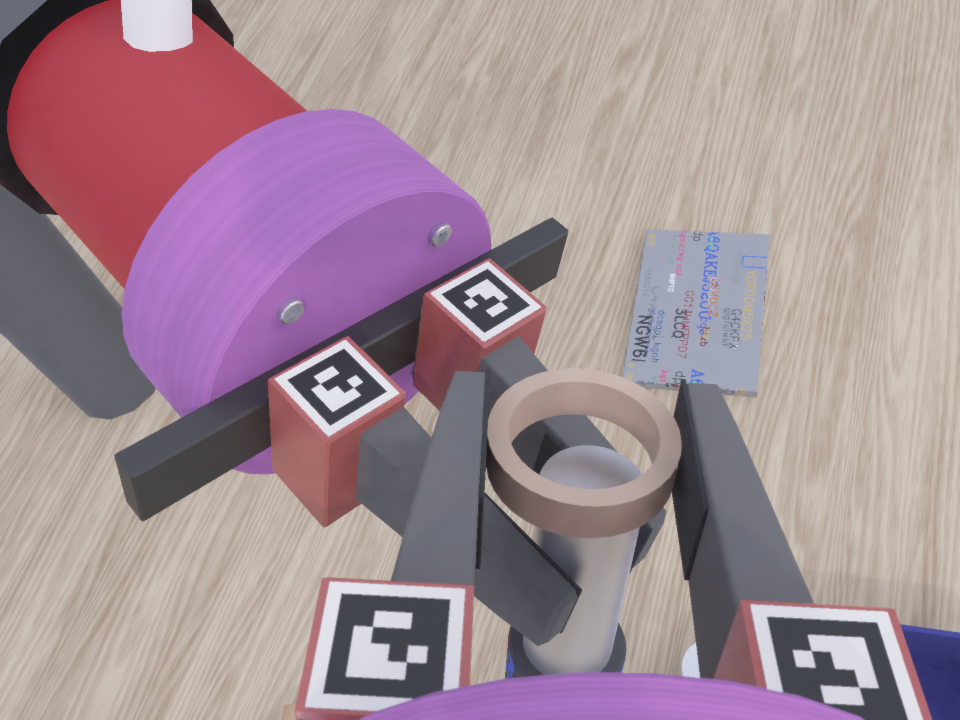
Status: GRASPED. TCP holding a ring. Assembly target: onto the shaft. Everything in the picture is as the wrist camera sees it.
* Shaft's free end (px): x=592, y=485
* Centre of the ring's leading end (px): x=579, y=465
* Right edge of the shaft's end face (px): x=646, y=494
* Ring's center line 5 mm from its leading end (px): x=582, y=442
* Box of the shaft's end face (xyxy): [539, 445, 646, 528]
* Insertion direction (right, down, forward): [-0.03, 0.73, 0.68]
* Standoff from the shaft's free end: 6 mm
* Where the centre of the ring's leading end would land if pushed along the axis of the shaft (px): x=575, y=489
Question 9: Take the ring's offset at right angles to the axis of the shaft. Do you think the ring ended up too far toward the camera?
Yes
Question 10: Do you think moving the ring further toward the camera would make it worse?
Yes
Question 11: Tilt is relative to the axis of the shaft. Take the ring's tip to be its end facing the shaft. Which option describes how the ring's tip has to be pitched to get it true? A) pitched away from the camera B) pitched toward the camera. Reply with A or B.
A
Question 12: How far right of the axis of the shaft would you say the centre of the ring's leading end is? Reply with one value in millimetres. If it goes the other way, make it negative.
-2
